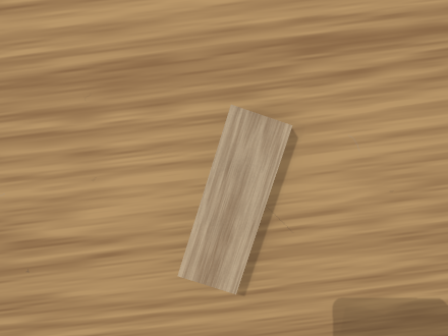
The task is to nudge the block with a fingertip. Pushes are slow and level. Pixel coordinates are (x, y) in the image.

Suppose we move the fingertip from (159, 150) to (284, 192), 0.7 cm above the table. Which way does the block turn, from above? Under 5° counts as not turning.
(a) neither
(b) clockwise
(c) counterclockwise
b
